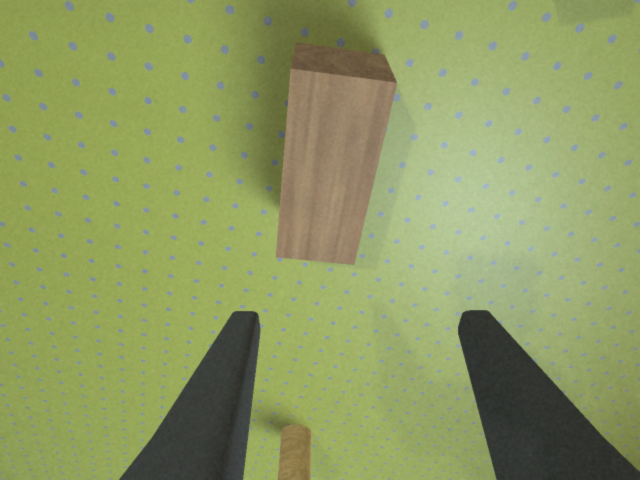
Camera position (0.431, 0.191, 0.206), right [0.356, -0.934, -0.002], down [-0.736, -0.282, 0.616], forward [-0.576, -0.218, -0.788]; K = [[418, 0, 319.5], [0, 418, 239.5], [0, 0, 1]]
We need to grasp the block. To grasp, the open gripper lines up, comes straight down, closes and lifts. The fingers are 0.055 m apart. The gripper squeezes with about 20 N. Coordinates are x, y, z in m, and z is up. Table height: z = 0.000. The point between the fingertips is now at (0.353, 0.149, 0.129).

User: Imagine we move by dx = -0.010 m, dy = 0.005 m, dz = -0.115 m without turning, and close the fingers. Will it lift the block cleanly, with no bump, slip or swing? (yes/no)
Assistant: yes

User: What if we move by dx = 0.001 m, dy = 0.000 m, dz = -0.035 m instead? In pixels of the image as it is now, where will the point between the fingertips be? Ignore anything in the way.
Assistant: (353, 241)

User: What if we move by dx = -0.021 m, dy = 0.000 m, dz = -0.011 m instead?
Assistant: (330, 336)

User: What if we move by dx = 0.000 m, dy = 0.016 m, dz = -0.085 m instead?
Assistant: (311, 159)

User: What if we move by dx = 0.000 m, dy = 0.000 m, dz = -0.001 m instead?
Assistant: (359, 317)
